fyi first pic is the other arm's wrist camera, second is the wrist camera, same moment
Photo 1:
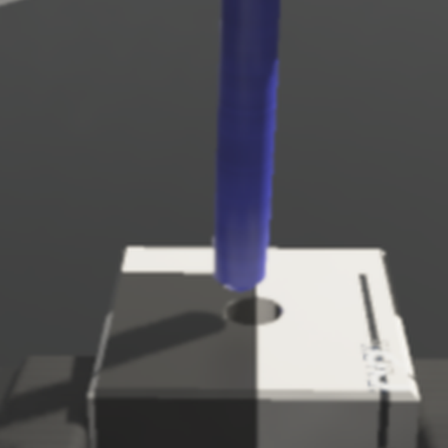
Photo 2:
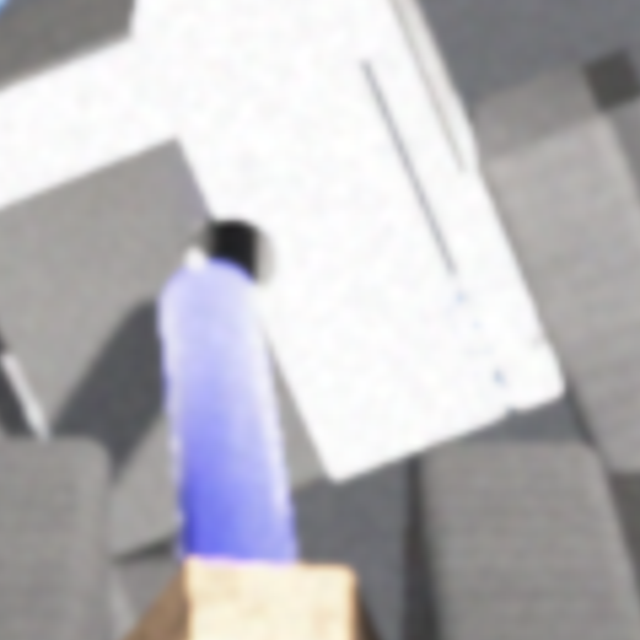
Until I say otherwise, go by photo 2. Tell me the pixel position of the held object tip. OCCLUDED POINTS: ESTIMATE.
(209, 299)
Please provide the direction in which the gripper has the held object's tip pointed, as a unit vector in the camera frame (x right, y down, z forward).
[-0.08, -0.35, 0.93]
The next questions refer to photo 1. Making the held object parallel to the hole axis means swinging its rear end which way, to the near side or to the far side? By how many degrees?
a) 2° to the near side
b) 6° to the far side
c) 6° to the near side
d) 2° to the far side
b
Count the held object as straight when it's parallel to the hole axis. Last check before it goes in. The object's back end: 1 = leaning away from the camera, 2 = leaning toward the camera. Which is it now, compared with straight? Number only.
2
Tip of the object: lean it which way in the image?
Right
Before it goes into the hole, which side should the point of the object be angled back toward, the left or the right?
It should be angled back toward the right.
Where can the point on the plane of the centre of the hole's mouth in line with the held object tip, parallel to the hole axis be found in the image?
(239, 312)
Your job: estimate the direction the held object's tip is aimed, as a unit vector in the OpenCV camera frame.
[-0.03, 0.88, 0.48]
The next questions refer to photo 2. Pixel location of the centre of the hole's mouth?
(231, 263)
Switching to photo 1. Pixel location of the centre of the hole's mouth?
(253, 310)
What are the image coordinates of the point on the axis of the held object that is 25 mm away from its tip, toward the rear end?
(248, 43)
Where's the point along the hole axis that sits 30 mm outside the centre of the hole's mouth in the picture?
(256, 16)
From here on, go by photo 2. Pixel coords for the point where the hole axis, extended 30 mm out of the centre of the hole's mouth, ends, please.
(224, 495)
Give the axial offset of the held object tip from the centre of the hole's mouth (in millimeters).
3 mm
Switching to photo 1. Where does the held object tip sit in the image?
(239, 281)
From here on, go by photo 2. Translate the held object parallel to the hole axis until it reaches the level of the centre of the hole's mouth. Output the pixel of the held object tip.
(210, 277)
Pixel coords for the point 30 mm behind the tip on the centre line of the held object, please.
(241, 593)
